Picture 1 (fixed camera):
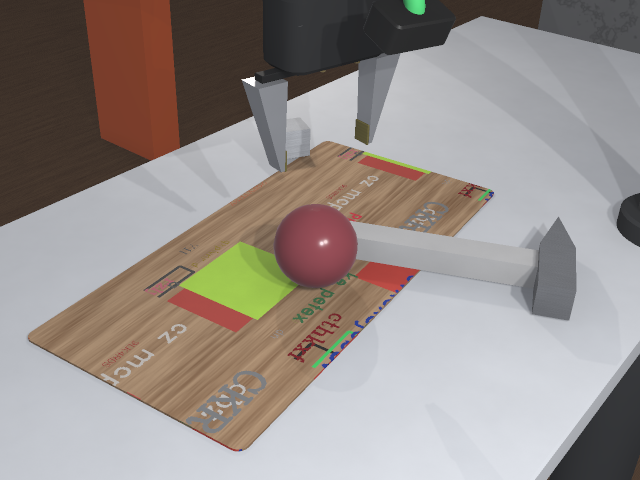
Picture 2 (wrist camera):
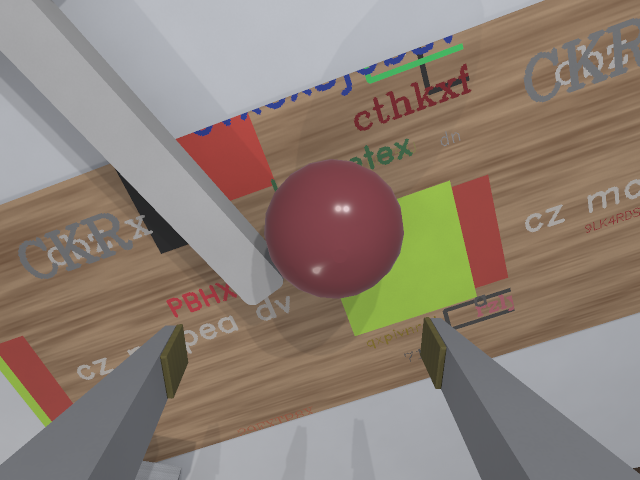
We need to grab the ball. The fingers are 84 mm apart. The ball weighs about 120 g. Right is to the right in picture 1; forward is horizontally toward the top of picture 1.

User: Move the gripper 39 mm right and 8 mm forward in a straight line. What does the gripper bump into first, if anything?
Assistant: Nothing
